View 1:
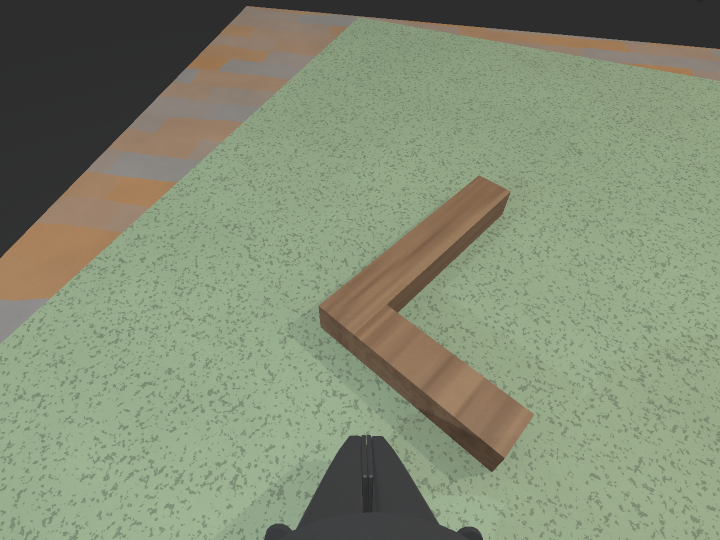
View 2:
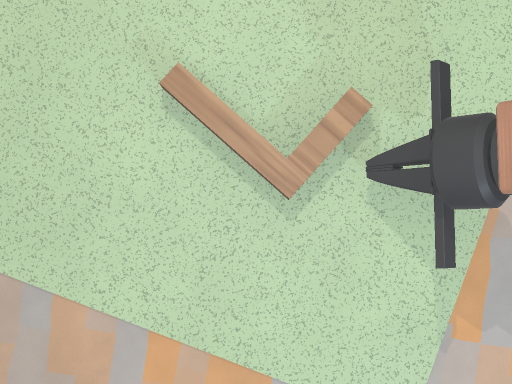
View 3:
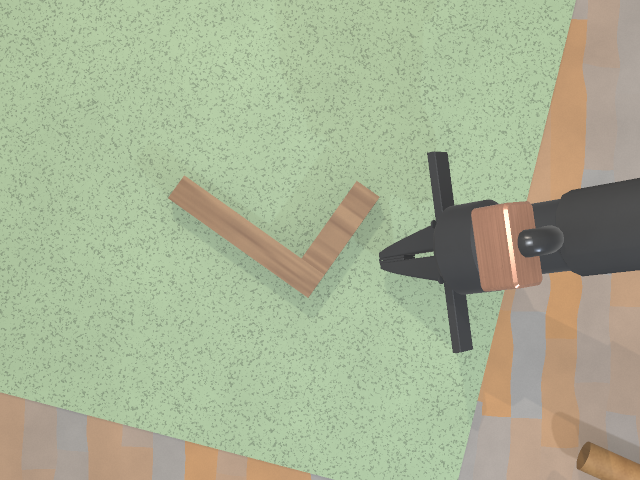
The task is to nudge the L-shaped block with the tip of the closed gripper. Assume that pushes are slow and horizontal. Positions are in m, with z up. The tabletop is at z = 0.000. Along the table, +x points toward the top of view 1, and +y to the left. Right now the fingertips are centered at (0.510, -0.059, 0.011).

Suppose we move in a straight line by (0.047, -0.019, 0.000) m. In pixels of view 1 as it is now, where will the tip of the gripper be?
(414, 325)

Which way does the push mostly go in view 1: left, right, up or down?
up

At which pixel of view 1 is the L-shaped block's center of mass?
(427, 292)

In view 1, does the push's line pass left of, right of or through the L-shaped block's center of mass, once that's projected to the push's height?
Through it

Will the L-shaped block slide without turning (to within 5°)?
Yes.

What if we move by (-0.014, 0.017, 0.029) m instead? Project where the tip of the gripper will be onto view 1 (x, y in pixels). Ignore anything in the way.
(297, 478)
